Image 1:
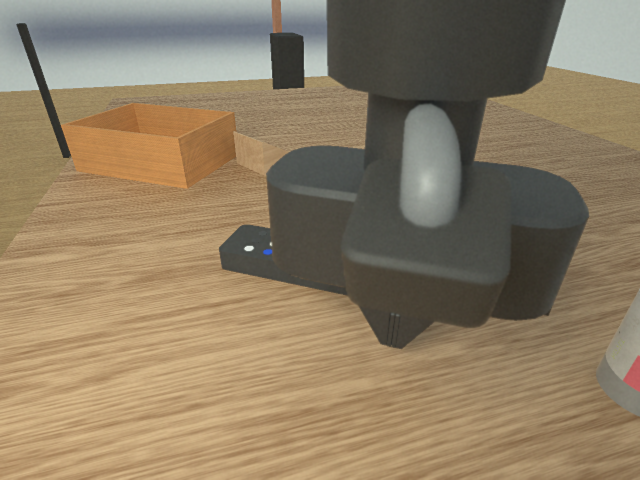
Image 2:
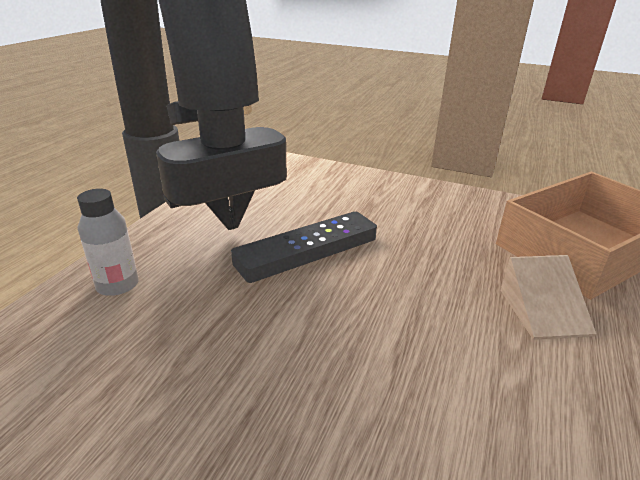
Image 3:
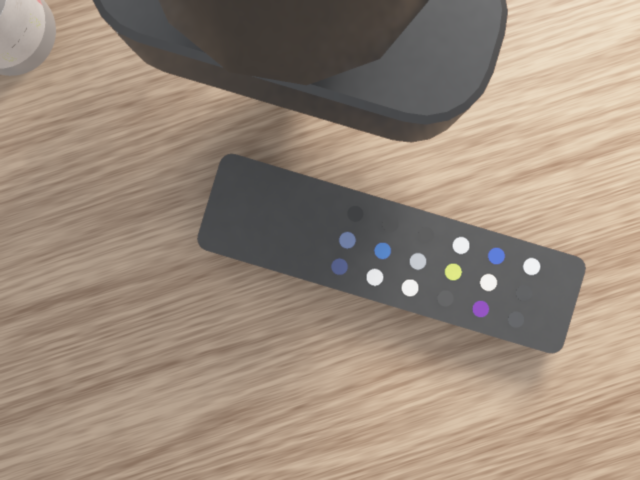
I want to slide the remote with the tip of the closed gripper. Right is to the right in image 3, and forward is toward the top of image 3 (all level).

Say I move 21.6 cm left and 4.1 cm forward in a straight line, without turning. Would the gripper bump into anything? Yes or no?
Yes
